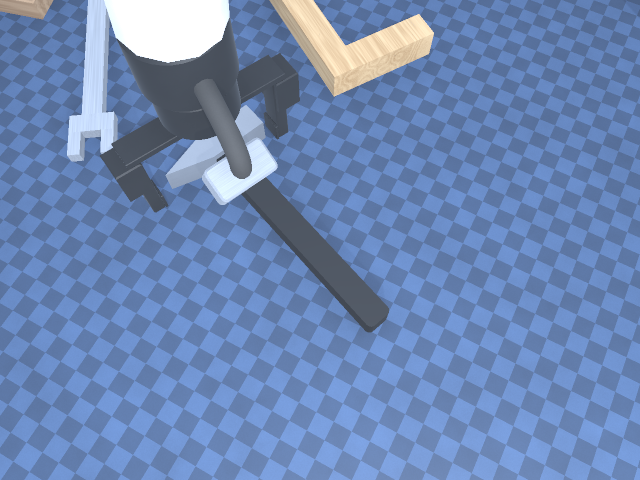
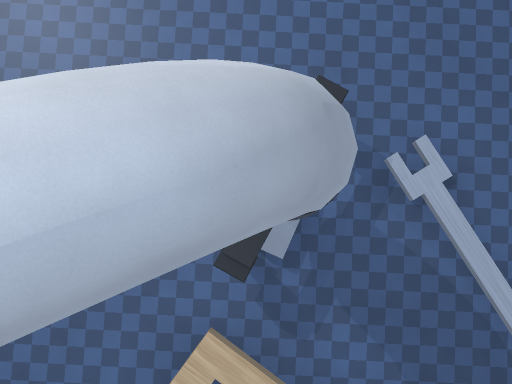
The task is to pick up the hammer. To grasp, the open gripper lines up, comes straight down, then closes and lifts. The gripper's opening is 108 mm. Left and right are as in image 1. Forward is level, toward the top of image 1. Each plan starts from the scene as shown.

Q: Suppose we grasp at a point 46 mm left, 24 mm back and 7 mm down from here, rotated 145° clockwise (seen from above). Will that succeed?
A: No

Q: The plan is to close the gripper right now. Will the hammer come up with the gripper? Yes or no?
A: Yes

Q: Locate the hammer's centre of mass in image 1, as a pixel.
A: (230, 155)

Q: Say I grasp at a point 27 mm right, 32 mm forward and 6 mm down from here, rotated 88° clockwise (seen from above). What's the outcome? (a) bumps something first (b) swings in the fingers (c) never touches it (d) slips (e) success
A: e

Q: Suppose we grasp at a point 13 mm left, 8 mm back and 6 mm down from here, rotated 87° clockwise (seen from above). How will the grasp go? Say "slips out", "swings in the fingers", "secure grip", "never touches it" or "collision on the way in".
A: secure grip

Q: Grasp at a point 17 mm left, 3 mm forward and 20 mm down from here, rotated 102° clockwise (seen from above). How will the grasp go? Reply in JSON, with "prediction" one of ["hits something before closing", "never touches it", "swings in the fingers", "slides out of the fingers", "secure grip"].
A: {"prediction": "hits something before closing"}

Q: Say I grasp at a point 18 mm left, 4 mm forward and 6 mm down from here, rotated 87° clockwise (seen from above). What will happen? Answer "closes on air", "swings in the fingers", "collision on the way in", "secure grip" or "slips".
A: secure grip

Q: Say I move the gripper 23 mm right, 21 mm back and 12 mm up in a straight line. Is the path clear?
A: Yes

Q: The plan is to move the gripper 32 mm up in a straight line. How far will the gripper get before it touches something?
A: All the way
